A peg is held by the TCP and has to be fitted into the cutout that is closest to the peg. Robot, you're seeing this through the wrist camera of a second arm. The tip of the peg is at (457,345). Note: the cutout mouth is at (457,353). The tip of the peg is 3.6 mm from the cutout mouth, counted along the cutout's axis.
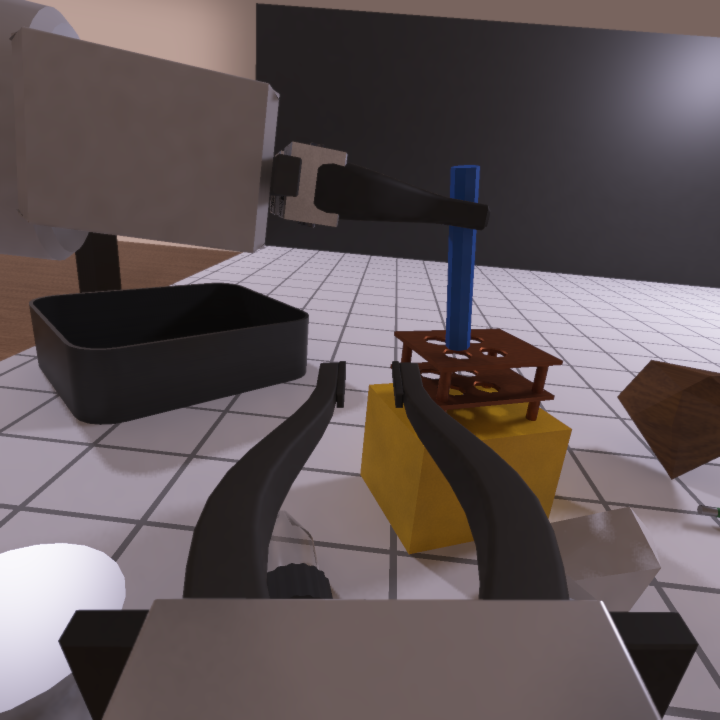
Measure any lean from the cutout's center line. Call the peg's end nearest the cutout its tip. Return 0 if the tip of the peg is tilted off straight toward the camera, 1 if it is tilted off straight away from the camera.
1

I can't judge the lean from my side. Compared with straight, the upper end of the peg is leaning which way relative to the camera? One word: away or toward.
toward

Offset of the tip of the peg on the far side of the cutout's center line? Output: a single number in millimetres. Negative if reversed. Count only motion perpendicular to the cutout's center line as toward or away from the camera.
0

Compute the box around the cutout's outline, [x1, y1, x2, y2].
[444, 349, 470, 358]

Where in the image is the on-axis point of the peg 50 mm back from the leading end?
(462,228)

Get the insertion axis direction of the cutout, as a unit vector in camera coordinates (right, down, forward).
[-0.08, 0.93, 0.35]

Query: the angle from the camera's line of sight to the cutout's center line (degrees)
71.9 degrees

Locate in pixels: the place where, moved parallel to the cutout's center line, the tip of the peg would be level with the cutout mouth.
(456,353)
